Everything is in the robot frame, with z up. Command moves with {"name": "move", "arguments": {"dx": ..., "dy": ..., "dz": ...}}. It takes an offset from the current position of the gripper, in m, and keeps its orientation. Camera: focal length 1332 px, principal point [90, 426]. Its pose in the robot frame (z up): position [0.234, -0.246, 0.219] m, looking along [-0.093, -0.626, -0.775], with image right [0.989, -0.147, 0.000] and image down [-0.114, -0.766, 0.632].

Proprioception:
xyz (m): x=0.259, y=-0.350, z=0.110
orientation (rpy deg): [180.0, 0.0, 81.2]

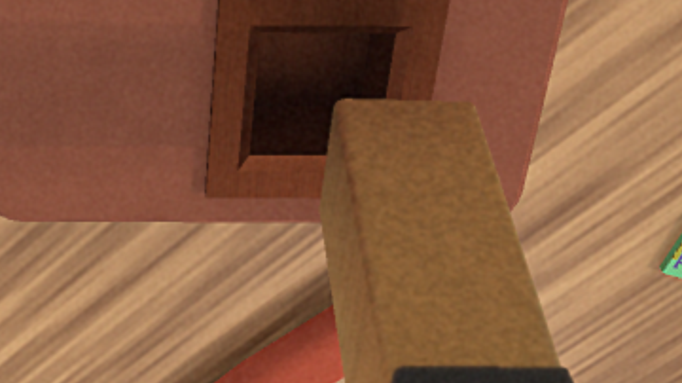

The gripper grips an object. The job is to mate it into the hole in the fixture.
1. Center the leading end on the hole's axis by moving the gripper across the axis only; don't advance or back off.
{"name": "move", "arguments": {"dx": -0.008, "dy": 0.001, "dz": 0.000}}
